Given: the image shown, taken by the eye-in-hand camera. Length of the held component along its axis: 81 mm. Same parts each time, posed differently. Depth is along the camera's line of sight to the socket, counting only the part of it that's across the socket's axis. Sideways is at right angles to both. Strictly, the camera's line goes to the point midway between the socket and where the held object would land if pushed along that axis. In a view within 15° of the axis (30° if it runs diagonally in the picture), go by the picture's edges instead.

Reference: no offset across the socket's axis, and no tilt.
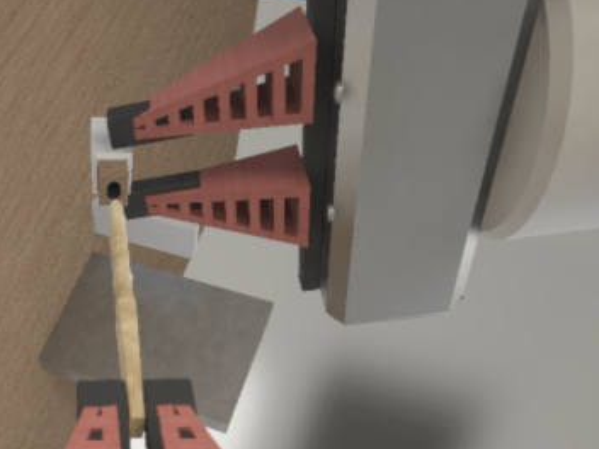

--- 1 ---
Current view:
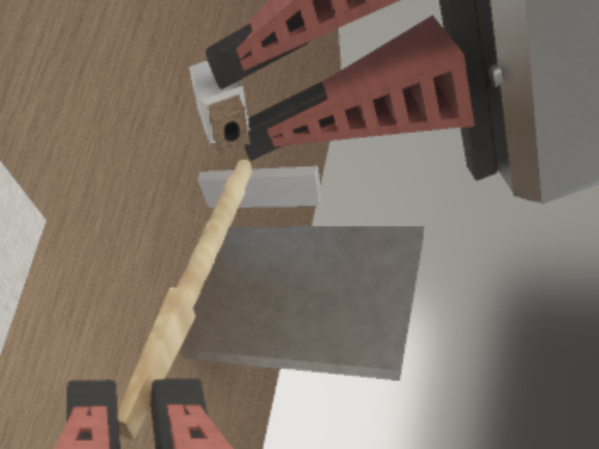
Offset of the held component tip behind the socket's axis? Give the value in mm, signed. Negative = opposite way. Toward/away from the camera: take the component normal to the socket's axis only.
1.4

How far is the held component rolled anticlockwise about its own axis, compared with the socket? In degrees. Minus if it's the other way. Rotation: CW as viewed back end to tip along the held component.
1

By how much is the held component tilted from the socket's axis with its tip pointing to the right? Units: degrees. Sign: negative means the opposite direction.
28

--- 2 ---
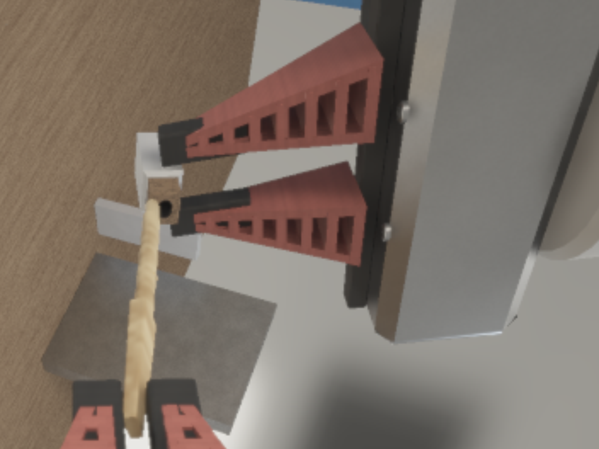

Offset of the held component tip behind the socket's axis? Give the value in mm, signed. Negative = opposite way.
-3.4

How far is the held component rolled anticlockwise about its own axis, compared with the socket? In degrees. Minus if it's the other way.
18

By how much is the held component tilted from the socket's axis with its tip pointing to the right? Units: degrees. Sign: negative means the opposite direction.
8

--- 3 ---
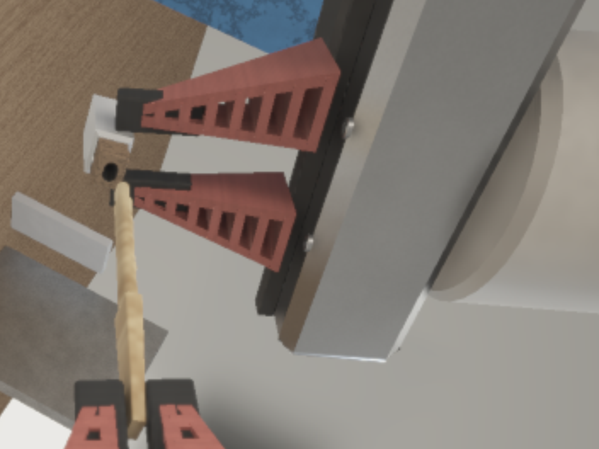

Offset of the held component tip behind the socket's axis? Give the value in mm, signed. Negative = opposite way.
1.3

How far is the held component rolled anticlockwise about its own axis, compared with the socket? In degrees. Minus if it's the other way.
1

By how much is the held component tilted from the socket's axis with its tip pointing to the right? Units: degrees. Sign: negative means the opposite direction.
2

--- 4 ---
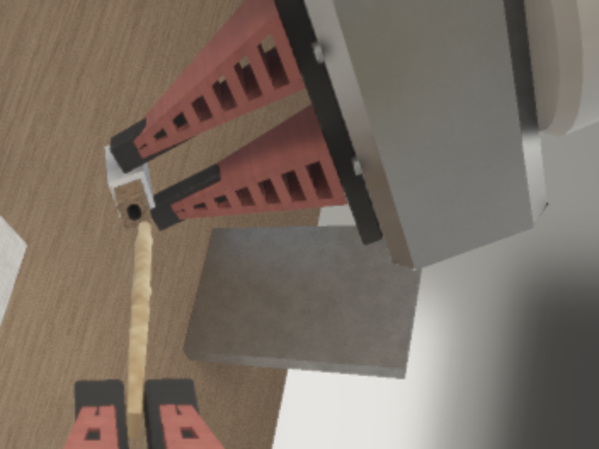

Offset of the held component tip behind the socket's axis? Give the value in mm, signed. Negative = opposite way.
-1.2

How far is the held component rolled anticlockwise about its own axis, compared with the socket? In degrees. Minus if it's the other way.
-20

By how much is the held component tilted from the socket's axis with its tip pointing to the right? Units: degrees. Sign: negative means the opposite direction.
6

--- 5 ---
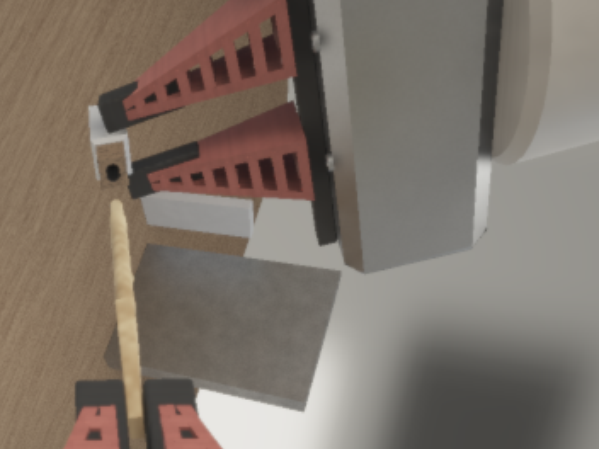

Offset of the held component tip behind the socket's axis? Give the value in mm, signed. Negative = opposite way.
0.0

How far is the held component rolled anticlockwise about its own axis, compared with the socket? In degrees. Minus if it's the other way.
0

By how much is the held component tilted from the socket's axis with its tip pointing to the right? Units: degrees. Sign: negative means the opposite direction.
0

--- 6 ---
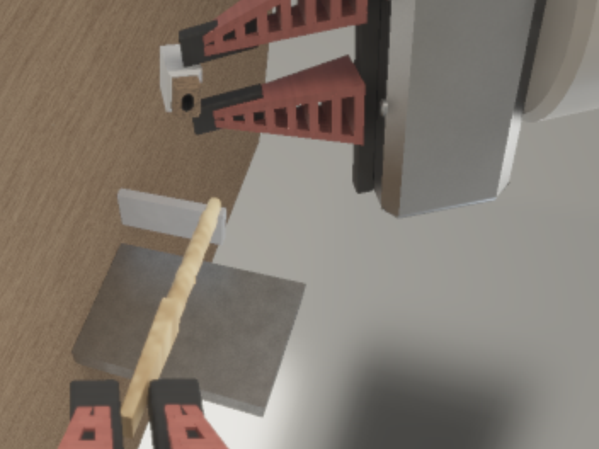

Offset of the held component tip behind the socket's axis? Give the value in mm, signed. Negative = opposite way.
3.8

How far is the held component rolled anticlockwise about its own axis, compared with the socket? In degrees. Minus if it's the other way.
1

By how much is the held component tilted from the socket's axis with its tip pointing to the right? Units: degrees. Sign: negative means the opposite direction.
20

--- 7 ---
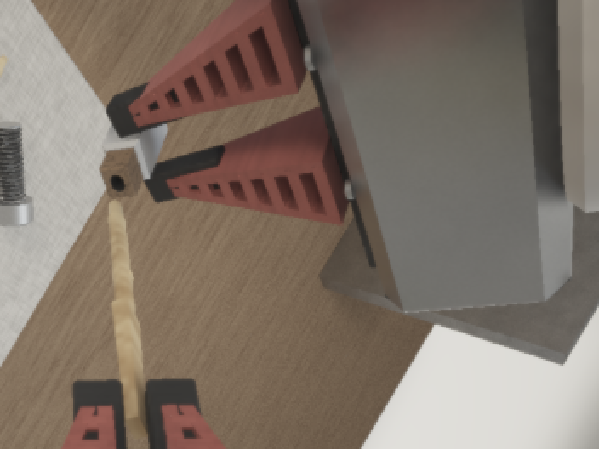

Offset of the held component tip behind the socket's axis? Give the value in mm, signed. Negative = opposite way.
0.6

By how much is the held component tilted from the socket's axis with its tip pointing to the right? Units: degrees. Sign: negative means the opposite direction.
-14
